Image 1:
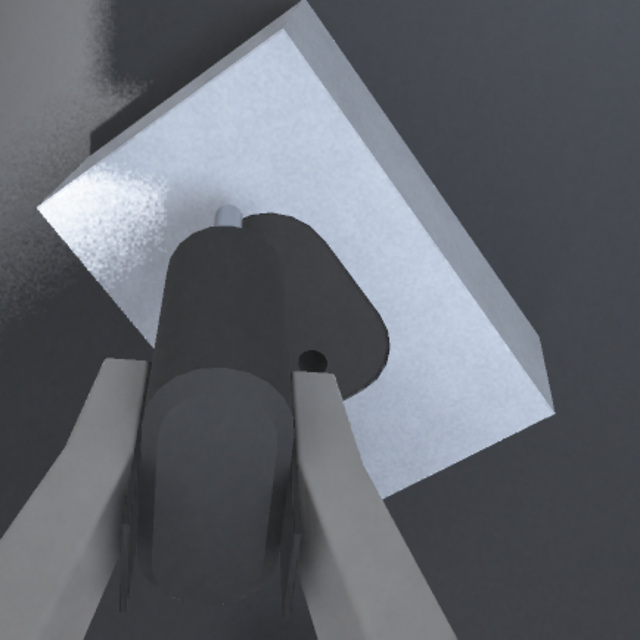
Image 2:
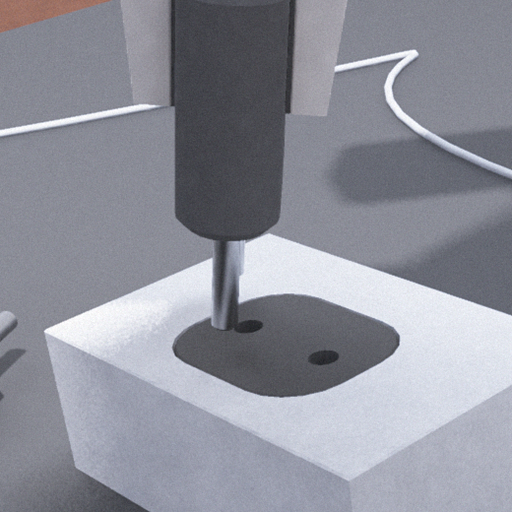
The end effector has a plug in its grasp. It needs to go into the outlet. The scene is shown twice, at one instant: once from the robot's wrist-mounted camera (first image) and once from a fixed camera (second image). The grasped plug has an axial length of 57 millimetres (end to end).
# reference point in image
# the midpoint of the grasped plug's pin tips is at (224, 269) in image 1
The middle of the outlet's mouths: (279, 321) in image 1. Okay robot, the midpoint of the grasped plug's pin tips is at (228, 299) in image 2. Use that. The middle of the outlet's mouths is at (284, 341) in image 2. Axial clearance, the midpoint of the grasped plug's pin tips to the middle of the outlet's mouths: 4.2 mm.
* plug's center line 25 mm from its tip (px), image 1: (220, 353)
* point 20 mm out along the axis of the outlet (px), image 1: (261, 381)
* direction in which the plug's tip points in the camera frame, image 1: [-0.02, -0.48, 0.88]
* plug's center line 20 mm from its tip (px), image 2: (230, 189)
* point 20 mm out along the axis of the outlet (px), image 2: (269, 228)
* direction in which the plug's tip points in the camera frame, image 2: [-0.08, 0.86, 0.51]
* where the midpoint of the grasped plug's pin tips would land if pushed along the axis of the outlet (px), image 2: (231, 321)
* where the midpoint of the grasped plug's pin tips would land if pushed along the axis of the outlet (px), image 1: (229, 259)
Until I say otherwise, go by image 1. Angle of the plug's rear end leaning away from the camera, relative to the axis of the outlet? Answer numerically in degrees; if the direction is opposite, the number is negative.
0
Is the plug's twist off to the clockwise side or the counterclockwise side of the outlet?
clockwise
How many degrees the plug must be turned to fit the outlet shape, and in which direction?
42° counterclockwise
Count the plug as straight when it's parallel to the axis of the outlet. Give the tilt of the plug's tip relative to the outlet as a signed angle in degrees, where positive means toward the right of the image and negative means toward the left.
-10°
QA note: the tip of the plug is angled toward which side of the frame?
Left
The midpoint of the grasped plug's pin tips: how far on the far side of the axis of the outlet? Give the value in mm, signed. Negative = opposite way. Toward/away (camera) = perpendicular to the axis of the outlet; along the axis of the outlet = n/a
-7.3
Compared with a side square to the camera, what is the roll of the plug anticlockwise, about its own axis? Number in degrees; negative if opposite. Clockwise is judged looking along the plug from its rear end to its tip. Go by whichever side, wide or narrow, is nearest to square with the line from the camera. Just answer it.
-1
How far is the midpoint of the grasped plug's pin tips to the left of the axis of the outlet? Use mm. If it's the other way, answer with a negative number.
11.5
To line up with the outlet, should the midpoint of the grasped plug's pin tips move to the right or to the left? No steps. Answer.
right
